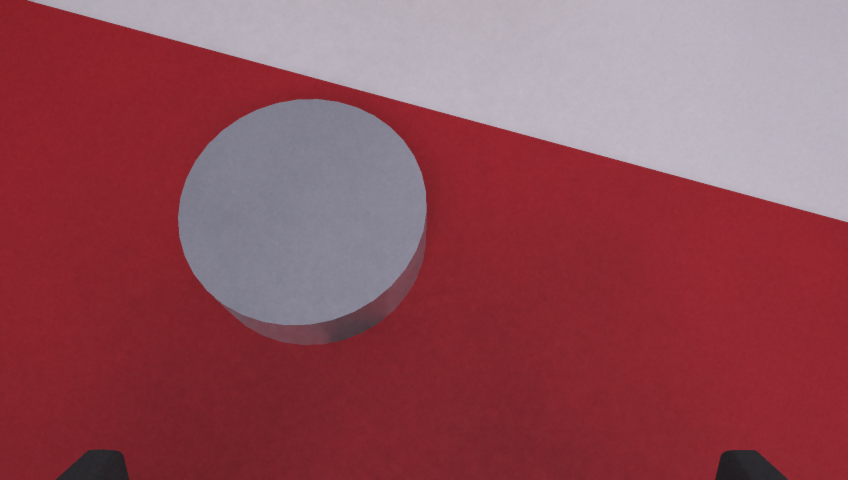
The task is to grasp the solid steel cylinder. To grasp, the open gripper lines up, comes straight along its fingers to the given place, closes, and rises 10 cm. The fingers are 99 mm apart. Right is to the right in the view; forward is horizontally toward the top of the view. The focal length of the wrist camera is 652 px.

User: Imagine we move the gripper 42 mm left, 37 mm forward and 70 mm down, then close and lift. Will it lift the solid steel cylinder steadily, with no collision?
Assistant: No

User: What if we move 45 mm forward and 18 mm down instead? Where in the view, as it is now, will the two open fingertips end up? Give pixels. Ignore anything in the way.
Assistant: (197, 257) and (647, 257)

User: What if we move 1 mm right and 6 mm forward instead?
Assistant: (141, 435) and (717, 435)

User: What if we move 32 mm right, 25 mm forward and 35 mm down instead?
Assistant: (347, 362) and (773, 362)

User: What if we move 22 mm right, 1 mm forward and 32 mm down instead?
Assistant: (292, 473) and (753, 473)

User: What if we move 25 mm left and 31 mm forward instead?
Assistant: (18, 297) and (553, 297)
